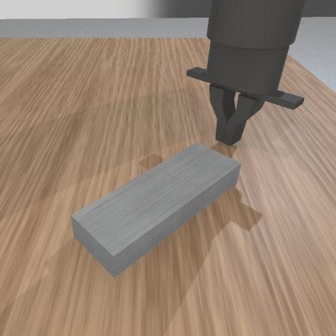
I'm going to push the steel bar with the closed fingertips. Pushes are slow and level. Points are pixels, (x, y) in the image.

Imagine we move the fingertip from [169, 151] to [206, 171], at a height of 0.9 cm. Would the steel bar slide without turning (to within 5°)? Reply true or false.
false

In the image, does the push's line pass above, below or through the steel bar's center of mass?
Above it

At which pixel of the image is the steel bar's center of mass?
[163, 197]
